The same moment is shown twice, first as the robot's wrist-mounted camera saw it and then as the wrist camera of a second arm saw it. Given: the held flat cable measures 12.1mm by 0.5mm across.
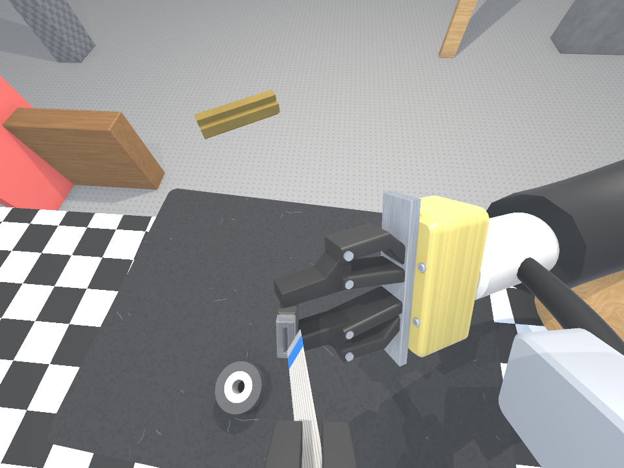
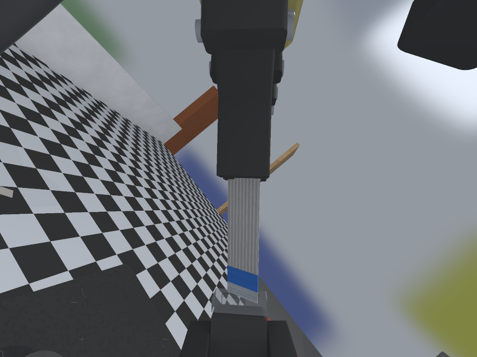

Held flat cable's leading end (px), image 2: (241, 297)
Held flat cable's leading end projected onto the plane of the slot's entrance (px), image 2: (241, 298)
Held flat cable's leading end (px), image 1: (293, 340)
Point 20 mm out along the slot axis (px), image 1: (279, 378)

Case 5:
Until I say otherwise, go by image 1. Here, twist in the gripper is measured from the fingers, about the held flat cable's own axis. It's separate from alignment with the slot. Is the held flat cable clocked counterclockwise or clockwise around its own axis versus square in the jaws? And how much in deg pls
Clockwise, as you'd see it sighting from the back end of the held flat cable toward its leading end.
Clockwise, 27°

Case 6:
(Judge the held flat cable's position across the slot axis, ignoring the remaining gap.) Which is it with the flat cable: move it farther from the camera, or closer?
Move it farther from the camera, 1.2 mm.

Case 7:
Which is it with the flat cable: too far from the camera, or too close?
Too close to the camera, 1.2 mm.

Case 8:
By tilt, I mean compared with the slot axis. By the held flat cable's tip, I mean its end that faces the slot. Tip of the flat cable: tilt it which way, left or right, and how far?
10° to the right

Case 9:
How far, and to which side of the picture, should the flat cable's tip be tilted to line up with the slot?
10° to the right
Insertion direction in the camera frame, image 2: [-0.03, 1.00, -0.08]
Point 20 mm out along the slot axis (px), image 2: (241, 238)
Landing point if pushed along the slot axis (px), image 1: (293, 339)
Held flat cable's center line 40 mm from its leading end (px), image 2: (243, 183)

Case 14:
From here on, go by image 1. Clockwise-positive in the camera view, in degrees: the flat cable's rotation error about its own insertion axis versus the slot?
27°

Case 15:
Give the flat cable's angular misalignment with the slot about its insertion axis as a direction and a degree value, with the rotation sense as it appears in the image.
clockwise 27 deg
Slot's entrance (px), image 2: (240, 293)
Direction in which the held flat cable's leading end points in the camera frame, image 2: [-0.01, 0.99, 0.10]
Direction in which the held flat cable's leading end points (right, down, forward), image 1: [-0.16, -0.34, 0.93]
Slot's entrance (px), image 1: (285, 340)
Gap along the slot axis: 0.6 mm

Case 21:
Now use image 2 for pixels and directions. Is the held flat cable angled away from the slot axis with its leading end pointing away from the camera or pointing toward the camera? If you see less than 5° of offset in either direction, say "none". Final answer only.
Away

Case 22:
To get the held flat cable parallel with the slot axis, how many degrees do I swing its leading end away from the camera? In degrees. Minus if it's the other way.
-10
